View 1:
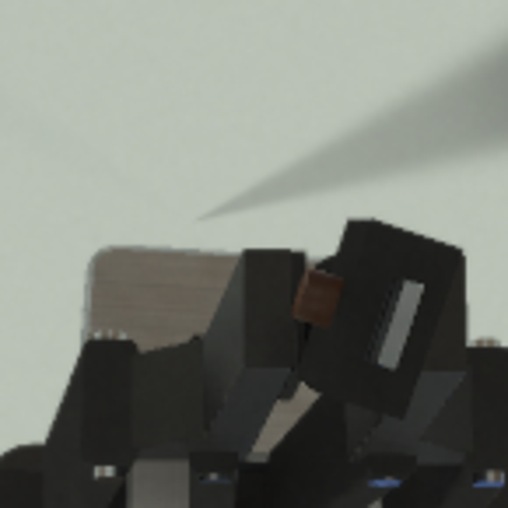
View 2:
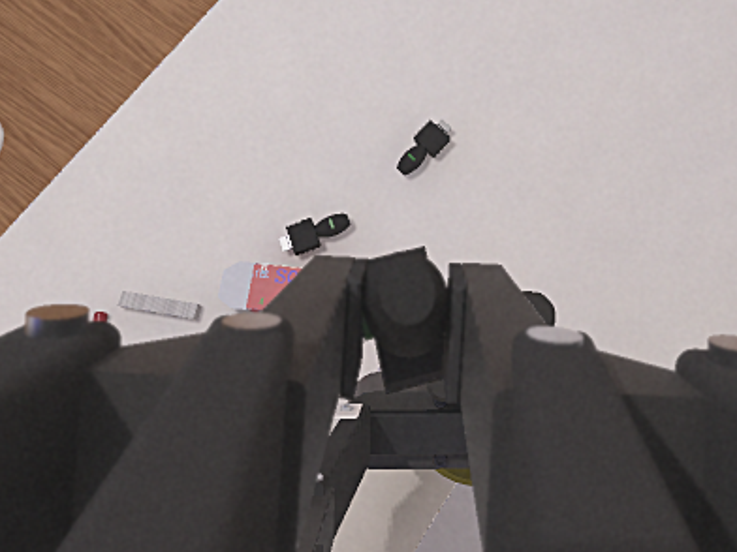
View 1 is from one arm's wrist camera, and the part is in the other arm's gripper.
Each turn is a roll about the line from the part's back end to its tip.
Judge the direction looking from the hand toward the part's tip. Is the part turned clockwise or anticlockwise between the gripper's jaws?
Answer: anticlockwise
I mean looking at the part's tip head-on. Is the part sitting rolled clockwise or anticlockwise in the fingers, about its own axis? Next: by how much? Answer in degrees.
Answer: clockwise, 16 degrees
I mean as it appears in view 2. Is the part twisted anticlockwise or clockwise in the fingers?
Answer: anticlockwise
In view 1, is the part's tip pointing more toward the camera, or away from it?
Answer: toward
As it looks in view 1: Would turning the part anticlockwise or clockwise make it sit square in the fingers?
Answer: anticlockwise
